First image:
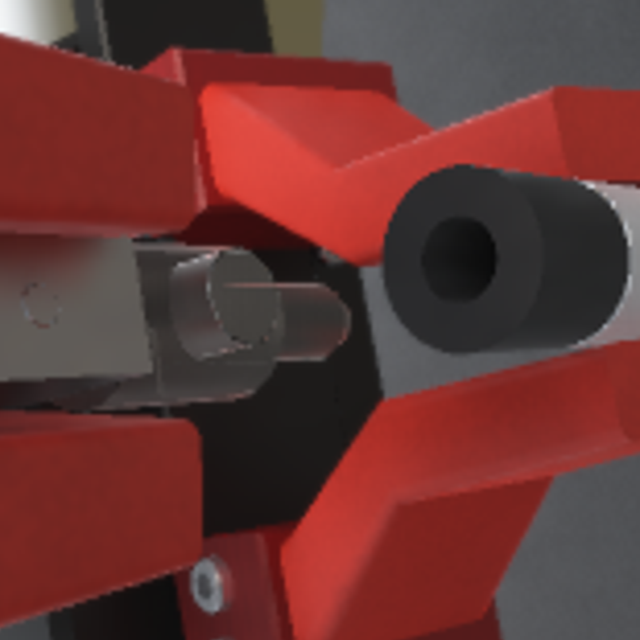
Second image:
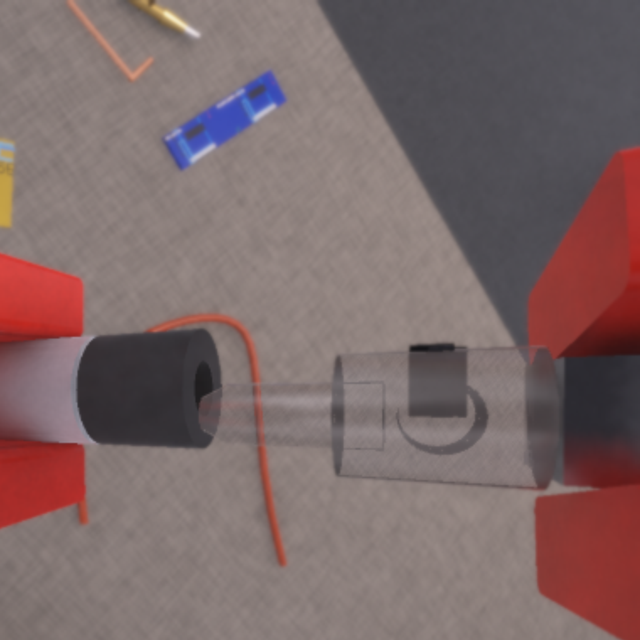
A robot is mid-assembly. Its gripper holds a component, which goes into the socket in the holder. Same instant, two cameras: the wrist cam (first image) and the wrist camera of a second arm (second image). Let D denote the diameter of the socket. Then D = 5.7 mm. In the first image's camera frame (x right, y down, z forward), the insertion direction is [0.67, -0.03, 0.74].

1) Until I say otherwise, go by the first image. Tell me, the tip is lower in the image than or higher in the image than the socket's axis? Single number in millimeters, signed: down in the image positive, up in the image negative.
4.1

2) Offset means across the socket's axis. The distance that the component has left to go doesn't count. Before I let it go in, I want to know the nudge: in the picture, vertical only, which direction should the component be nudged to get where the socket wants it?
Up

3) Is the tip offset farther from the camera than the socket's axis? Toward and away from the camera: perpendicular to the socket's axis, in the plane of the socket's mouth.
yes

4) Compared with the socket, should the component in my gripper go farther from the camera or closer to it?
It should go closer to the camera.
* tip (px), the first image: (334, 321)
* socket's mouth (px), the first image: (458, 259)
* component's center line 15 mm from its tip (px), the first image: (171, 324)
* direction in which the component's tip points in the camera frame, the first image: [0.67, -0.03, 0.74]
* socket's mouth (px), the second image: (204, 388)
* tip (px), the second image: (204, 413)
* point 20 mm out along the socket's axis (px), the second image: (438, 386)
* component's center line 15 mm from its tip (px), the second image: (409, 416)
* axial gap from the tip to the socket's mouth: 2.9 mm
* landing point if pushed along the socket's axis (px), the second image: (172, 413)
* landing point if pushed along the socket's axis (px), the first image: (360, 320)

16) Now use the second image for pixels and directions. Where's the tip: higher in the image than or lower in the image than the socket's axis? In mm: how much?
2.3 mm lower

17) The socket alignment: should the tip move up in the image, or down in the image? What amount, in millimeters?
2.3 mm up
